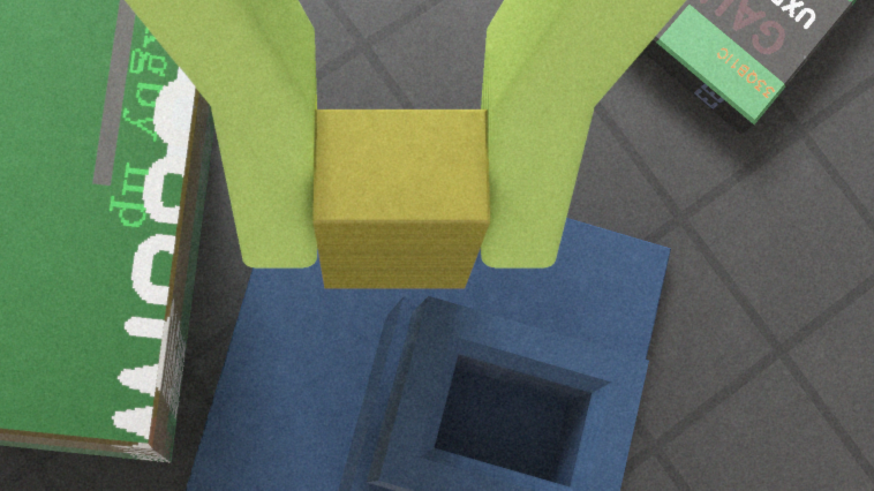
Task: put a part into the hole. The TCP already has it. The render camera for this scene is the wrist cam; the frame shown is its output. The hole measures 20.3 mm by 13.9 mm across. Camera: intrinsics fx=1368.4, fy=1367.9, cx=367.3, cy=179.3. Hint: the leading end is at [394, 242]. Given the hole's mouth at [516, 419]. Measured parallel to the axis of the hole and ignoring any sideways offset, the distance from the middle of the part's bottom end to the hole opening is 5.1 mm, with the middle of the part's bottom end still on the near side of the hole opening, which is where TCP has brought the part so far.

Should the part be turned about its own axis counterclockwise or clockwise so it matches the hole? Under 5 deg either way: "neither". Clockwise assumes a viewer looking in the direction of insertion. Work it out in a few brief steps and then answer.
Across its leading end, its midline runs from [324, 242] to [463, 242]
Matched to the hole, that would run from [327, 224] to [461, 260]
So it's rolled about 15° counterclockwise
Answer: clockwise
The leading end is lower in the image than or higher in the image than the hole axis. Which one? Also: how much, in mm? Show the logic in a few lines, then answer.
Leading end at [394, 242], hole at [516, 419]
Gap along the axis ≈ 5.1 mm
Pushed straight in, it lands at [390, 249]
Its miss has a component of 168.6 px up in the image
Scale that way ≈ 6.94 px/mm
Offset = 168.6 / 6.94 = 24.3 mm
Answer: higher, 24.3 mm
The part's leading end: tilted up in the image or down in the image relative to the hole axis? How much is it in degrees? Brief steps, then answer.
Leading end at [394, 242]
30 mm back along its center line: [399, 190]
If it were straight, that would be at [424, 196]
The difference has a component of 6.1 px up in the image
At about 8.1 px/mm, that's 6.1 / 8.1 = 0.8 mm
Its rear end leans asin(0.8 / 30) = 2° that way, so its leading end points down in the image
Answer: down, 2 deg
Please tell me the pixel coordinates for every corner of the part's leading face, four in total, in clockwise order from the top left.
[325, 197], [462, 197], [464, 288], [324, 288]
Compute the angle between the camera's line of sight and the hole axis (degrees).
12 deg
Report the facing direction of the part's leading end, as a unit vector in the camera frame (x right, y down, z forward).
[0.00, 0.25, 0.97]
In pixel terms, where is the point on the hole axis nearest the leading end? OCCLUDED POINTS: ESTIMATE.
[524, 417]
